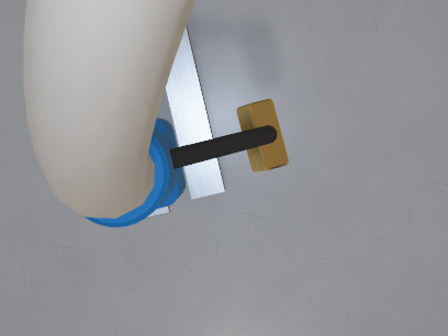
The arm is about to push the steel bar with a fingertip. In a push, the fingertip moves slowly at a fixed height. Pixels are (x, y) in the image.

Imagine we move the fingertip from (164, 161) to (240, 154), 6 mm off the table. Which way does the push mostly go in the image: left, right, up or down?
right

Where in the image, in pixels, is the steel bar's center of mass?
(188, 105)

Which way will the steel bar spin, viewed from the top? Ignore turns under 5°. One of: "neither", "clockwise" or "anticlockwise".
anticlockwise
